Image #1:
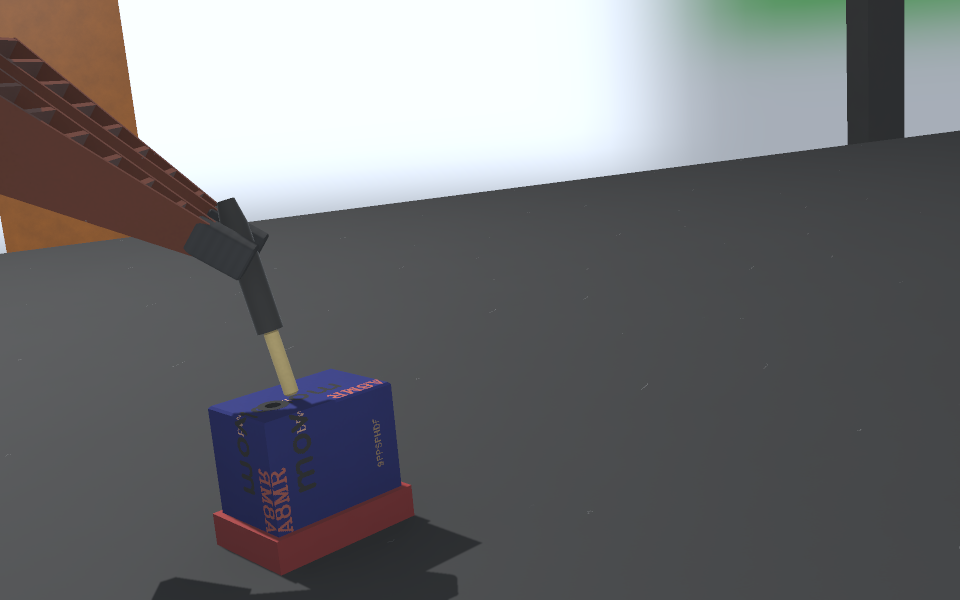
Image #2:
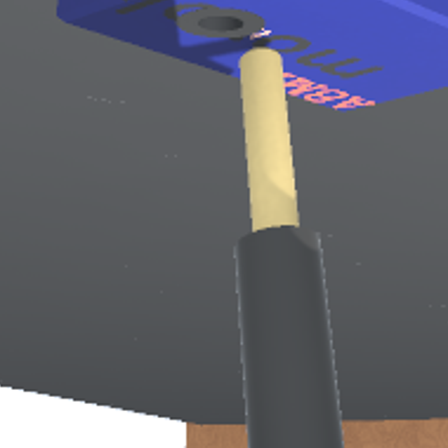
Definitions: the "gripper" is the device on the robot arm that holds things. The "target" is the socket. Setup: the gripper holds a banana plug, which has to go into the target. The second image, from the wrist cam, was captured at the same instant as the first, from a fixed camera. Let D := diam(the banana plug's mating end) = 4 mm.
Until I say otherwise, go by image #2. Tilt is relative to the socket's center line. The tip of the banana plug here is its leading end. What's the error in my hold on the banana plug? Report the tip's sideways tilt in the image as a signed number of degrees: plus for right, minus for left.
-6°

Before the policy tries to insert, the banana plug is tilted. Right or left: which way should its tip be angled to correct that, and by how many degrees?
Right, 6 degrees

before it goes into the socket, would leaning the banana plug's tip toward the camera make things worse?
no

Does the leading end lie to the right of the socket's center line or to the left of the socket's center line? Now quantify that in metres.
0.004 m right

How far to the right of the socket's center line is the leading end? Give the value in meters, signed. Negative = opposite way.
0.004

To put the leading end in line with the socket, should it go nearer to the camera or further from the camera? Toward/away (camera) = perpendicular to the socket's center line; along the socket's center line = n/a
Nearer

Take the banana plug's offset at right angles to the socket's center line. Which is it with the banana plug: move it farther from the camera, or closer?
Move it closer to the camera, 5 mm.
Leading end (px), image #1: x=292, y=394
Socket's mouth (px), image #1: x=272, y=405
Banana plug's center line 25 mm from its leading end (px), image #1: x=261, y=305
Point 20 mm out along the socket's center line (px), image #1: x=263, y=331
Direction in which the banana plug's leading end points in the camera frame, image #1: [0.30, 0.95, 0.11]
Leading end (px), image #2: x=259, y=54
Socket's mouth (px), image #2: x=220, y=23
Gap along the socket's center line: 0.001 m
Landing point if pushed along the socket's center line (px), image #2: x=260, y=39
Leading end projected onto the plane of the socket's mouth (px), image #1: x=292, y=399
